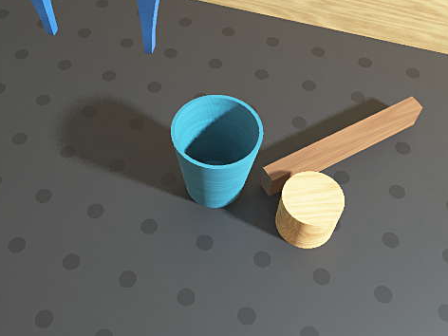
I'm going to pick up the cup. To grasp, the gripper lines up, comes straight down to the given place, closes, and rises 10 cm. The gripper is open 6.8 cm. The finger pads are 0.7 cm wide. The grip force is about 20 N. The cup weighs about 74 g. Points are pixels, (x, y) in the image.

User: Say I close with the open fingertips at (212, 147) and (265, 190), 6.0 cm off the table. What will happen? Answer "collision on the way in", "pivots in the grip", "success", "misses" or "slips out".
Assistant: success
